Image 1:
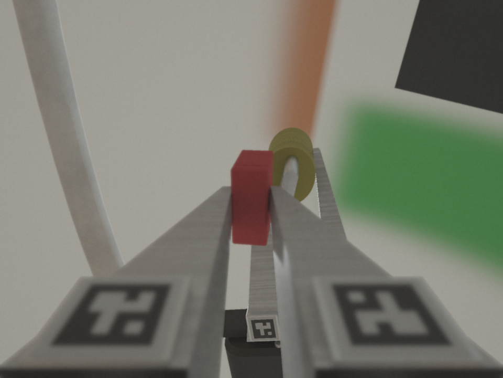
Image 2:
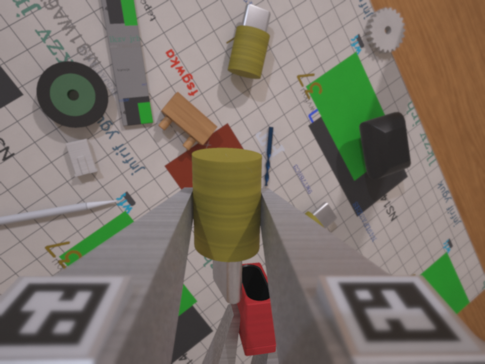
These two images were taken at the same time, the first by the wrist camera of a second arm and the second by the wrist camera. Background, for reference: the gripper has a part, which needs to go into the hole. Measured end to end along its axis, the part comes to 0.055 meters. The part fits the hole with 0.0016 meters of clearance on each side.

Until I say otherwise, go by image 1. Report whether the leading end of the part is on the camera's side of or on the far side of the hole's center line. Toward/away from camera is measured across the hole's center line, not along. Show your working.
Image 1: tip at [286, 195], hole at [257, 184]
Image 2: tip at [226, 288], hole at [254, 281]
Let g be the gap along the axis, d the offset away from image 1's camera, and s the offset to the right in image 1
s ≈ 13.1 mm
In image 1 it looks -0.4 mm out along the axis: 0.37 g - 0.92 d + 0.11 s = -0.4
In image 2 it looks -3.5 mm out along the axis: 0.84 g - 0.5 d - 0.22 s = -3.5
Solving: g = 0.6 mm, d = 2.2 mm
Final answer: Far side
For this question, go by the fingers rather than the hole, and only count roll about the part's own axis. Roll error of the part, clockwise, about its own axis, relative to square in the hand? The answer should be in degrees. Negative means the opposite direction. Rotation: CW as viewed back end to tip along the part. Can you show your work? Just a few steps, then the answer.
Across its tip, its midline runs from [279, 193] to [293, 196]
Square in the fingers, that would run from [279, 195] to [293, 194]
So it's rolled about 19° counterclockwise
Final answer: -19
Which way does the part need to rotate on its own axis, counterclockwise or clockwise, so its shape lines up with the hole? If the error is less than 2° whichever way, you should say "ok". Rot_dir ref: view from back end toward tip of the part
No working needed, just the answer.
Clockwise
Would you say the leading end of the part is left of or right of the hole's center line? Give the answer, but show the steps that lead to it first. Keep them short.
Tip at [286, 195], hole at [257, 184]
Gap along the axis ≈ 0.7 mm
Pushed straight in, it lands at [286, 195]
Its miss has a component of 31.3 px right
Scale that way ≈ 2.39 px/mm
Offset = 31.3 / 2.39 = 13.1 mm
Final answer: Right
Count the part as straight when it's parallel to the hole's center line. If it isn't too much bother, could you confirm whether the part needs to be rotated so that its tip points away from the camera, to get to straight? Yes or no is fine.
No
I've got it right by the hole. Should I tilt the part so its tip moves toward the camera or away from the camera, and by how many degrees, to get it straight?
Tip toward the camera, 3°
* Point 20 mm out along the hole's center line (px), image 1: [261, 169]
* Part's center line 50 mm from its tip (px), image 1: [290, 156]
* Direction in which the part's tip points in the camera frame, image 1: [-0.12, 0.41, -0.91]
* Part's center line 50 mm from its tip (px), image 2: [226, 167]
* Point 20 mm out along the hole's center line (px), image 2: [255, 238]
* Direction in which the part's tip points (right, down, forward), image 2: [-0.01, 0.97, 0.25]
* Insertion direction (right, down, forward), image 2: [-0.02, 0.95, 0.30]
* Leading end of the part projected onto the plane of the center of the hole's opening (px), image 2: [226, 290]
